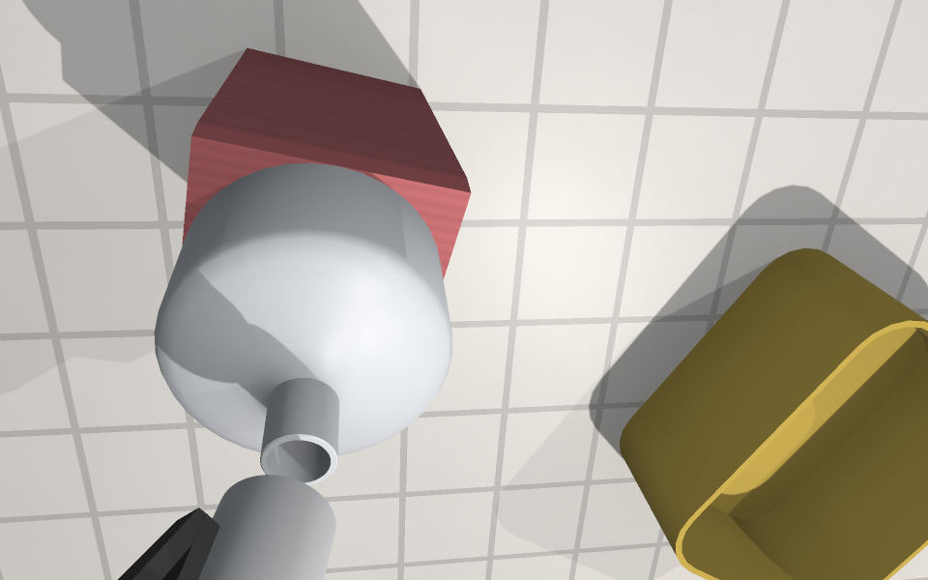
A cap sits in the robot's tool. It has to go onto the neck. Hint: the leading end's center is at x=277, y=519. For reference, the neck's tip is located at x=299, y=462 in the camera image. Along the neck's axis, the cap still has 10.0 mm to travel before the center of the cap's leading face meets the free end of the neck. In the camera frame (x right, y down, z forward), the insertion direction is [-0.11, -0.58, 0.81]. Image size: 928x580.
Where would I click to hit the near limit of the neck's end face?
x=301, y=435
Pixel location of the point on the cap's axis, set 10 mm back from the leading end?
x=260, y=568
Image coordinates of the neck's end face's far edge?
x=296, y=487
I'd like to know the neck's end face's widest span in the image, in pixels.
78
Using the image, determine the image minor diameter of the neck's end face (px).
52
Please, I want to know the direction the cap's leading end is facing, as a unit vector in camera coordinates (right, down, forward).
[0.04, -0.46, 0.89]
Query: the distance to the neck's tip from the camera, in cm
13.1 cm
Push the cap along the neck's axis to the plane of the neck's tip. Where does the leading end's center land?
x=283, y=470
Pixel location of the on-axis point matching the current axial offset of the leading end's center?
x=295, y=510
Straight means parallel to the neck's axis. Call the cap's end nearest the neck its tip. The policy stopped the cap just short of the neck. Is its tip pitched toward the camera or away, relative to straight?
Its tip is pitched away from the camera.
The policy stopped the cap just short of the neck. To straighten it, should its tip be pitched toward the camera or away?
Its tip should be pitched toward the camera.
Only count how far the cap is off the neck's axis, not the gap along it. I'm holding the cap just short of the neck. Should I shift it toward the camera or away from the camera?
I should shift it toward the camera.
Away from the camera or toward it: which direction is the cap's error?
Away from the camera.
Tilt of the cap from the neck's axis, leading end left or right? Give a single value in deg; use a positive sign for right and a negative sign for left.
10
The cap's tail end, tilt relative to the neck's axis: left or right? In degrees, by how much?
10 deg left
